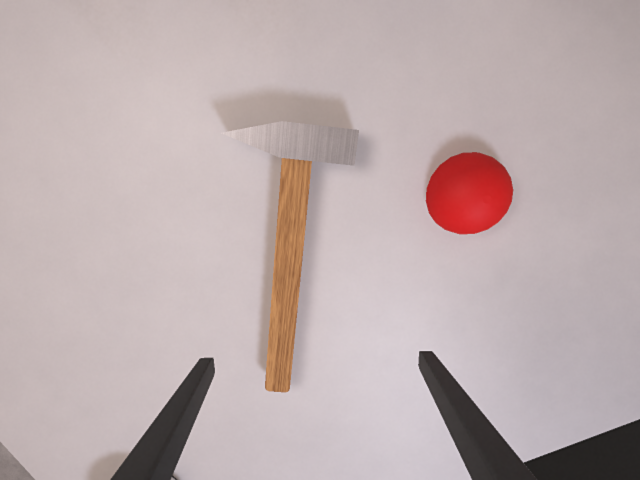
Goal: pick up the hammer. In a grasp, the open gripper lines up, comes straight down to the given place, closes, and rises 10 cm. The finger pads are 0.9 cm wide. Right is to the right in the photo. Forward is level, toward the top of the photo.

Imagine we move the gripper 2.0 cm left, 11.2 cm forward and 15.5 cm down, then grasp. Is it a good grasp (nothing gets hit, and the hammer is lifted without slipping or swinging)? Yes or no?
No

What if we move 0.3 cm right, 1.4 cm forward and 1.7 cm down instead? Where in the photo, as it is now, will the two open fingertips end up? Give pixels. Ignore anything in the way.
(229, 312) and (414, 307)

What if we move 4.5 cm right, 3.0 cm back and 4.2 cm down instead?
(323, 364) and (471, 359)

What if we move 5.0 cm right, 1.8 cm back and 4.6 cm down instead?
(332, 340) and (478, 335)

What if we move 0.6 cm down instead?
(219, 355) and (414, 349)
